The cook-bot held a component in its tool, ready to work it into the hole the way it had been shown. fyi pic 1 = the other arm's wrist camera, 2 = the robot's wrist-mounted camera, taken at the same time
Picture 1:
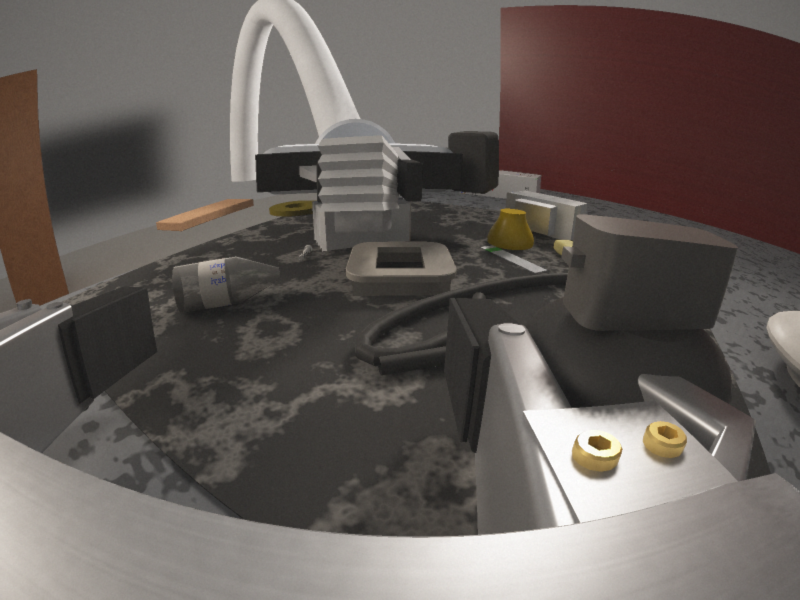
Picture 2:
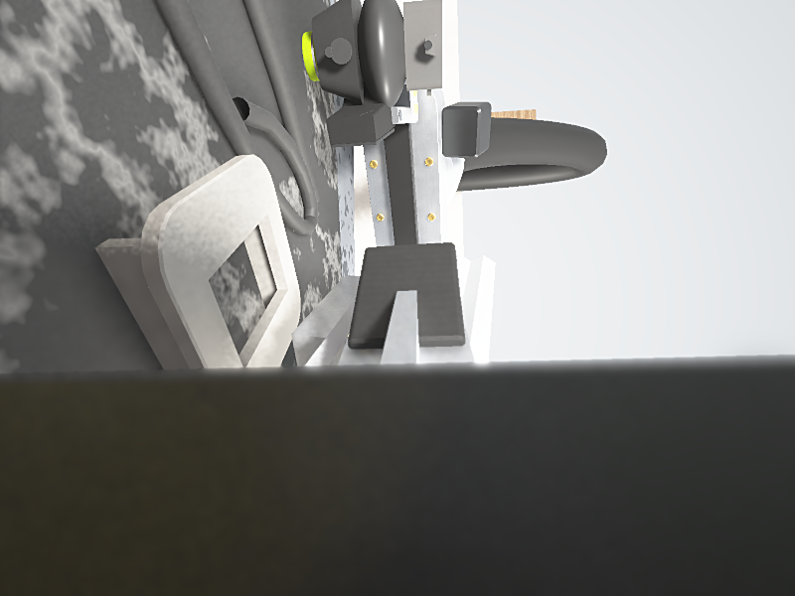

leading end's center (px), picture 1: (365, 231)
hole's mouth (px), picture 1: (399, 256)
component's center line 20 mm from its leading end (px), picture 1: (364, 188)
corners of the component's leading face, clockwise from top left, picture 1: (336, 234), (351, 229), (390, 228), (381, 233)
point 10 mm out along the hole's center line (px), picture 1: (399, 236)
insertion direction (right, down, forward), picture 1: [0.00, 0.91, 0.41]
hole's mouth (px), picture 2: (257, 285)
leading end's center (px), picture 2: (325, 336)
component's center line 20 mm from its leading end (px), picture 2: (402, 345)
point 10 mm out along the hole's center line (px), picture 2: (299, 284)
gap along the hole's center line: 13.0 mm
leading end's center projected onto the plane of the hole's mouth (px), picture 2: (275, 337)
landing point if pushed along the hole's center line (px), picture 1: (366, 257)
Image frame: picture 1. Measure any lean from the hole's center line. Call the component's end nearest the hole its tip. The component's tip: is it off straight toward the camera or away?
Toward, by 10°.
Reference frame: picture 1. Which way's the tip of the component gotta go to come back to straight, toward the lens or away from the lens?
Away
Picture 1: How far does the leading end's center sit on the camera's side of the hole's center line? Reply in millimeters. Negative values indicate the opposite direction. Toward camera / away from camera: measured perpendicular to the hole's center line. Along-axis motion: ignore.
0.4
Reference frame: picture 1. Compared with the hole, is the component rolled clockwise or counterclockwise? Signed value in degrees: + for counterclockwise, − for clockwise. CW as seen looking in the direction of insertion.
-7
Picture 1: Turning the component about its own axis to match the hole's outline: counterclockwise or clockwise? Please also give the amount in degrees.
7 degrees counterclockwise
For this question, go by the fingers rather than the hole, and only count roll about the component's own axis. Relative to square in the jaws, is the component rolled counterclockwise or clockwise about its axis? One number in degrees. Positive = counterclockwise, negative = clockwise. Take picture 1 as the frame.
-16
